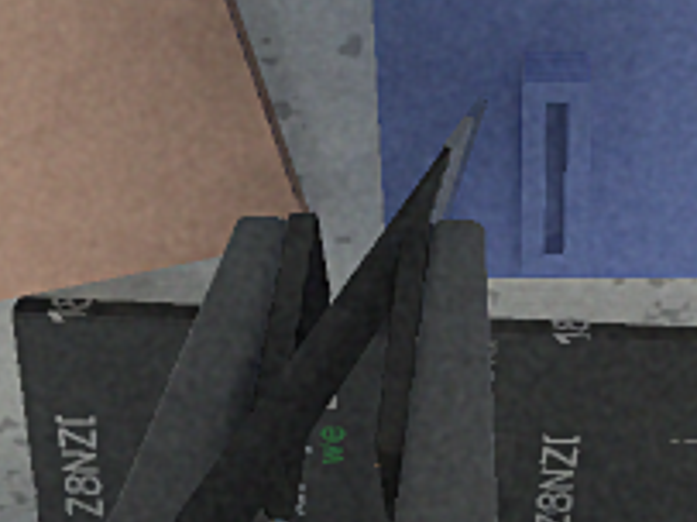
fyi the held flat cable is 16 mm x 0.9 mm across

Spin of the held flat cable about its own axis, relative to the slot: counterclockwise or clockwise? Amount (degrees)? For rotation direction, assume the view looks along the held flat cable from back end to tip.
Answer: clockwise, 17°
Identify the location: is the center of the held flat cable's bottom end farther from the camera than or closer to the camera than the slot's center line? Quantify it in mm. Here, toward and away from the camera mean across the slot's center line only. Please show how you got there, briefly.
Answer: Tip at (460, 166), slot at (555, 182)
Gap along the axis ≈ 0.9 mm
Pushed straight in, it lands at (461, 162)
Its miss has a component of 21.5 px closer to the camera
Scale that way ≈ 8.96 px/mm
Offset = 21.5 / 8.96 = 2.4 mm
Answer: closer, 2.4 mm
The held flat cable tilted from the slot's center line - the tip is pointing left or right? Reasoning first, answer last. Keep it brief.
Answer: Tip at (460, 166)
30 mm back along its center line: (338, 345)
If it were straight, that would be at (451, 356)
The difference has a component of 114.1 px left
At about 12.97 px/mm, that's 114.1 / 12.97 = 8.8 mm
Its back end leans asin(8.8 / 30) = 17° that way, so its tip points right
Answer: right
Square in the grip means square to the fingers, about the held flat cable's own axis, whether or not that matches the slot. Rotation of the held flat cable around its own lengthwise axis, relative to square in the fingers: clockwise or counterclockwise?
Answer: clockwise
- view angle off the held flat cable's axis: 34°
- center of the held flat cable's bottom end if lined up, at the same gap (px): (555, 187)
